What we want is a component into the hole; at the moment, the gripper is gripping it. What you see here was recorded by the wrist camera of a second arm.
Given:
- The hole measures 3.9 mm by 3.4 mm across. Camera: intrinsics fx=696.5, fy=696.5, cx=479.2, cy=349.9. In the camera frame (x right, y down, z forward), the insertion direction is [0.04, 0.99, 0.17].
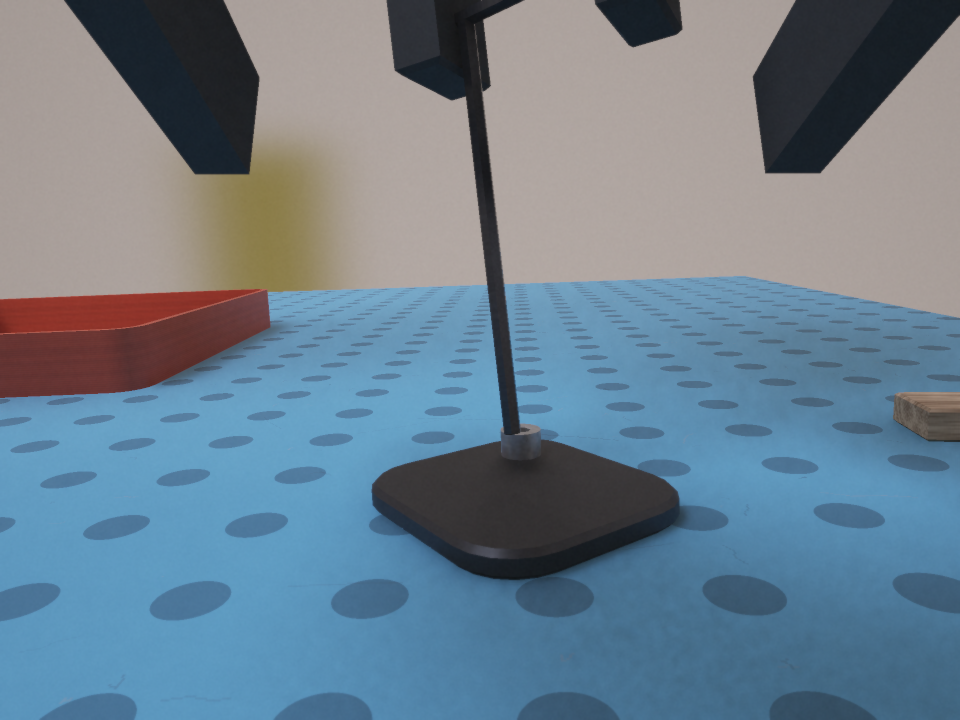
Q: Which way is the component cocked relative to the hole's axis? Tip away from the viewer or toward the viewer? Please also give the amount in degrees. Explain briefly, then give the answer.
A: If it were straight, the component would be seen about 74° from end-on
It's seen about 82° from end-on
Its top leans 82 - 74 = 8° away from the viewer, so its tip points toward the viewer
=> 8° toward
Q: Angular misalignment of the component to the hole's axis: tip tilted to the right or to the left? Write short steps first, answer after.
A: Tip at (512, 433)
50 mm back along its center line: (479, 139)
If it were straight, that would be at (503, 128)
The difference has a component of 25.1 px to the left
At about 6.12 px/mm, that's 25.1 / 6.12 = 4.1 mm
Its top leans asin(4.1 / 50) = 5° that way, so its tip points to the right
=> Right
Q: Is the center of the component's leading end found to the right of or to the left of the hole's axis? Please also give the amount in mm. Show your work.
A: Tip at (512, 433), hole at (520, 429)
Gap along the axis ≈ 2.6 mm
Pushed straight in, it lands at (513, 448)
Its miss has a component of 7.9 px to the left
Scale that way ≈ 5.59 px/mm
Offset = 7.9 / 5.59 = 1.4 mm
=> 1.4 mm left
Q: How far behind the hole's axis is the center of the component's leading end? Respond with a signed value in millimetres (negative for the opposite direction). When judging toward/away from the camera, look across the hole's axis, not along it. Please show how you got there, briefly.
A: Tip at (512, 433), hole at (520, 429)
Gap along the axis ≈ 2.6 mm
Pushed straight in, it lands at (513, 448)
Its miss has a component of 18.8 px toward the viewer
Scale that way ≈ 1.64 px/mm
Offset = 18.8 / 1.64 = 11.5 mm
=> -11.5
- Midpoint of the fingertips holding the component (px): (537, 55)
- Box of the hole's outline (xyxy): [510, 426, 530, 431]
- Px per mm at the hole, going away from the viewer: 1.5
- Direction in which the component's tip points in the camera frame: [0.11, 0.99, 0.02]
